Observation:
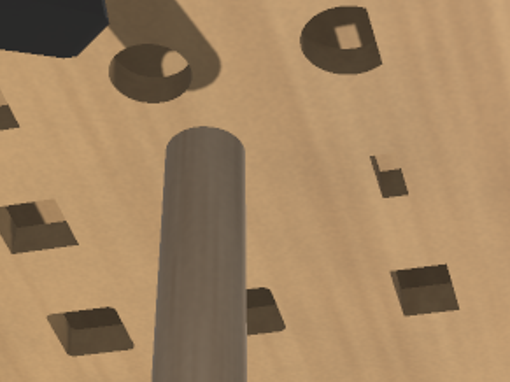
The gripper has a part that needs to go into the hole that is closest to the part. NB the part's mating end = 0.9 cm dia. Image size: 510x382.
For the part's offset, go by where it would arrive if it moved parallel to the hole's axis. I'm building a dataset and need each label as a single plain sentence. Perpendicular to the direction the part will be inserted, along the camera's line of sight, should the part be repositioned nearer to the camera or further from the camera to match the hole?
It should be repositioned nearer to the camera.
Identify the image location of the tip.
(205, 153)
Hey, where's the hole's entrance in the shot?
(150, 74)
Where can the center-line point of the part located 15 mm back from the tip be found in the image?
(202, 273)
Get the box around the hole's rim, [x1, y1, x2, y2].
[108, 44, 191, 103]
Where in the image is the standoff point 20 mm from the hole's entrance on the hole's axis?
(134, 220)
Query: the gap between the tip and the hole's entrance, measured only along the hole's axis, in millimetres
8.6
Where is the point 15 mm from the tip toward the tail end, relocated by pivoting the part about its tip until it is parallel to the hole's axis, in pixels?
(199, 272)
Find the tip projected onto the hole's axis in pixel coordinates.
(143, 132)
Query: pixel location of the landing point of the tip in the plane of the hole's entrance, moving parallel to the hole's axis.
(208, 95)
